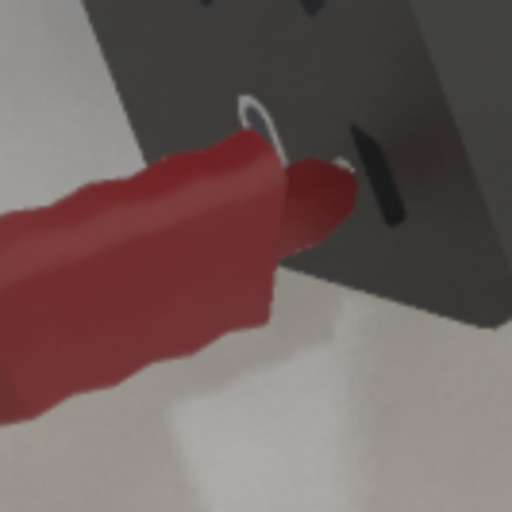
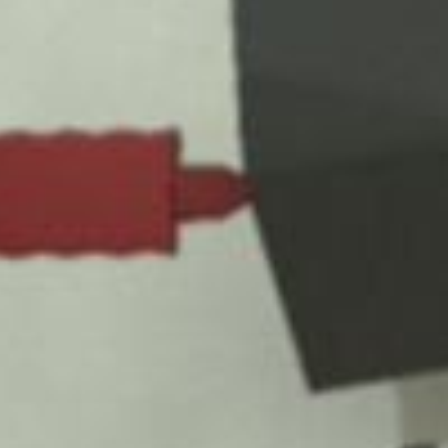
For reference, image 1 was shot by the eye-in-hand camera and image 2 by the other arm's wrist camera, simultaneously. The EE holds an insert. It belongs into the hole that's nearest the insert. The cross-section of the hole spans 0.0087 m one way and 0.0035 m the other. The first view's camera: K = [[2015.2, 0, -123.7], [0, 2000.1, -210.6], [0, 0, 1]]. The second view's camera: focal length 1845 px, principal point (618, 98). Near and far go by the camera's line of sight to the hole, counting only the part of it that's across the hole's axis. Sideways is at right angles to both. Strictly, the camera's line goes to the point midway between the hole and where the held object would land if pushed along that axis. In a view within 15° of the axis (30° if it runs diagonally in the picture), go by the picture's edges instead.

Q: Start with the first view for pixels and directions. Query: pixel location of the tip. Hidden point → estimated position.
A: (350, 192)
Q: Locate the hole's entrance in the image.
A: (380, 177)
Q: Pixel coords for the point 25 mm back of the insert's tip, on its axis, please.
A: (70, 298)
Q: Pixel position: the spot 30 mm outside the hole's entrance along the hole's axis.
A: (47, 365)
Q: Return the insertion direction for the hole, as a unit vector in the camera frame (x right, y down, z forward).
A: [0.86, -0.37, 0.35]
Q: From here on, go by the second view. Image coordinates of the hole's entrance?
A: (256, 173)
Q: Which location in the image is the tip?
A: (247, 190)
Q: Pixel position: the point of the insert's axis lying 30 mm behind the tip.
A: (11, 194)
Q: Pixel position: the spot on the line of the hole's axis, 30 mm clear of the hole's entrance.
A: (17, 213)
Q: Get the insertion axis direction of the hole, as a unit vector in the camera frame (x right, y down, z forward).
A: [0.98, -0.17, 0.09]
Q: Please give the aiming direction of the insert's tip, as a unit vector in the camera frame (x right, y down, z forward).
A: [1.00, -0.02, 0.02]
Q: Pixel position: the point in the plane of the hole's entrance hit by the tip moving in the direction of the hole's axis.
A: (259, 188)
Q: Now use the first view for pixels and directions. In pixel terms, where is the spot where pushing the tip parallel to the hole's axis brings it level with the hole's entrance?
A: (366, 182)
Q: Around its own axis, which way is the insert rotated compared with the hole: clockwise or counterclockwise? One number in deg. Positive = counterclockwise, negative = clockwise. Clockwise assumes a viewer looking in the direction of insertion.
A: -30
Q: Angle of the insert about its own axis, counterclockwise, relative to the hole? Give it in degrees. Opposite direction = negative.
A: -30
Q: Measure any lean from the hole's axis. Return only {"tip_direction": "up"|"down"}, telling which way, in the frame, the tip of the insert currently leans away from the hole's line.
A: {"tip_direction": "down"}
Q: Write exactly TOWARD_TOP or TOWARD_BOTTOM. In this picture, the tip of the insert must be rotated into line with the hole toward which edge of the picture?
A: TOWARD_TOP
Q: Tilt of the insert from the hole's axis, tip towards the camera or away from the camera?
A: Away
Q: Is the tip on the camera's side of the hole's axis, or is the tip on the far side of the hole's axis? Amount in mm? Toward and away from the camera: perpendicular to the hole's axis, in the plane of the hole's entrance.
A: Far side, 2.3 mm
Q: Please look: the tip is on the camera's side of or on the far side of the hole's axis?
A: Far side
